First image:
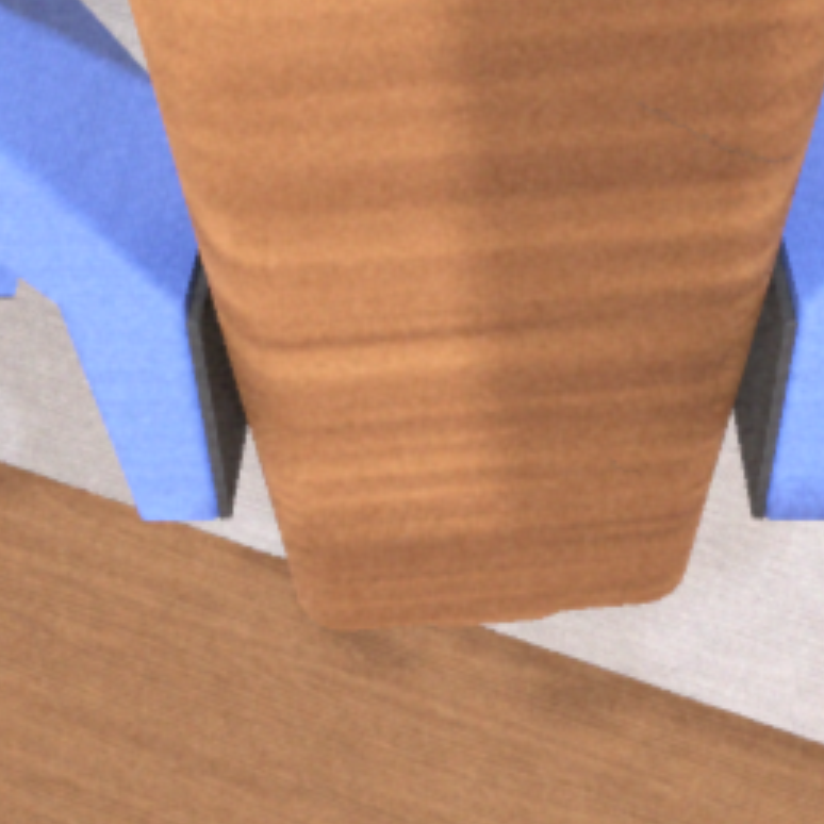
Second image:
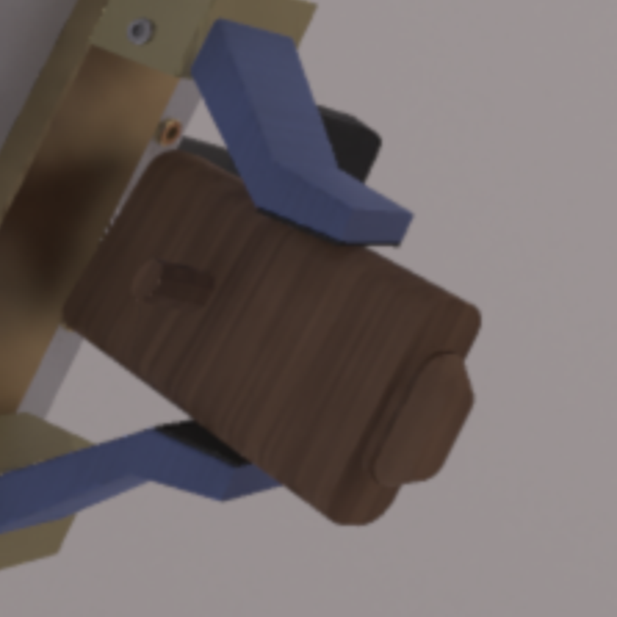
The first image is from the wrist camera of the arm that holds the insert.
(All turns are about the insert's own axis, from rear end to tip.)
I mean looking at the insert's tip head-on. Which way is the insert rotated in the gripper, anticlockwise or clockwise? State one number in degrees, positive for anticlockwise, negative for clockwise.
-6

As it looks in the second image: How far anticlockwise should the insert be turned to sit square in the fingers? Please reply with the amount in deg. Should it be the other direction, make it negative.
6

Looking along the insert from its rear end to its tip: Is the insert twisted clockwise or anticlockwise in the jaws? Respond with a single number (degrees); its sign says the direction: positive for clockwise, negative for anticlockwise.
-6

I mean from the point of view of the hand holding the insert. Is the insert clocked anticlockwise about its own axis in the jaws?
yes

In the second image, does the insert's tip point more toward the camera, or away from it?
toward
